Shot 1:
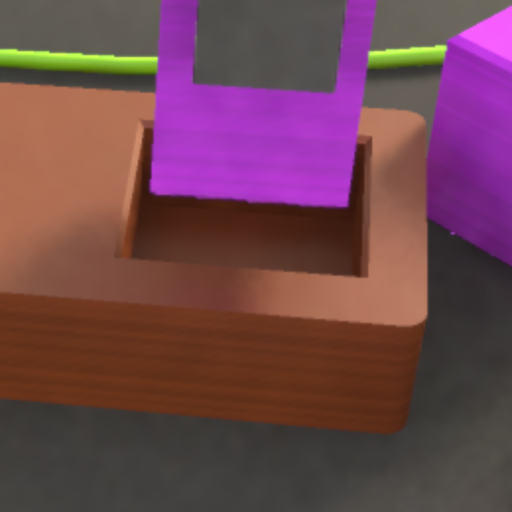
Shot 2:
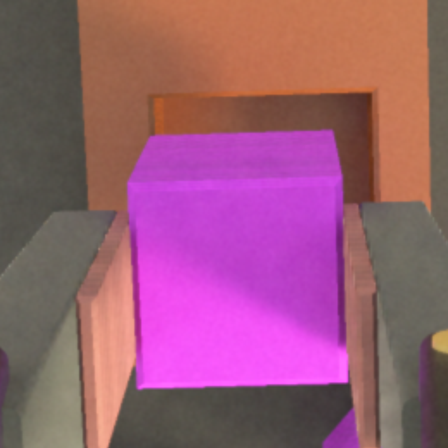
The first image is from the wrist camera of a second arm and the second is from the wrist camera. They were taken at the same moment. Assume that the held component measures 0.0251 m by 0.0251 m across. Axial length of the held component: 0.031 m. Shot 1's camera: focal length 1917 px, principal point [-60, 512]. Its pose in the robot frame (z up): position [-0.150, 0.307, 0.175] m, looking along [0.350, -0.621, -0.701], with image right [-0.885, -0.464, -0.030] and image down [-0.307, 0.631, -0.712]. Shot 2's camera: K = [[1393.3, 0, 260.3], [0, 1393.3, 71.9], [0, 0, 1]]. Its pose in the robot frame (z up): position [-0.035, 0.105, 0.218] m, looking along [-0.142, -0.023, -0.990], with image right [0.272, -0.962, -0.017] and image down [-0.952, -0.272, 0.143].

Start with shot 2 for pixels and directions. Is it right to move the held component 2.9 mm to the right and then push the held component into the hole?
Yes. It's already straight, so go ahead.
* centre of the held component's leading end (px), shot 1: [253, 150]
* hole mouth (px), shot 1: [247, 194]
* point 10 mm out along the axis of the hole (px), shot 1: [253, 132]
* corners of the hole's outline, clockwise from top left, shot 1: [144, 122], [366, 138], [361, 273], [120, 254]
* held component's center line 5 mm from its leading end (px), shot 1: [256, 118]
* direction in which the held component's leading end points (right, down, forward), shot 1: [0.03, 0.71, 0.70]
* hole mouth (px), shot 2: [266, 203]
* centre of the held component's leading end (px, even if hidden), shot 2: [244, 220]
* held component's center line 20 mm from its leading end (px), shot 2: [240, 259]
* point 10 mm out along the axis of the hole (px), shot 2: [265, 220]
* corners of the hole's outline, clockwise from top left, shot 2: [153, 99], [372, 92], [377, 304], [162, 310]
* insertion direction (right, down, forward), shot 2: [0.02, -0.14, 0.99]
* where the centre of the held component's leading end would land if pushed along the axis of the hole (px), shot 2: [246, 204]
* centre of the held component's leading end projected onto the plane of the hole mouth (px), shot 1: [247, 206]
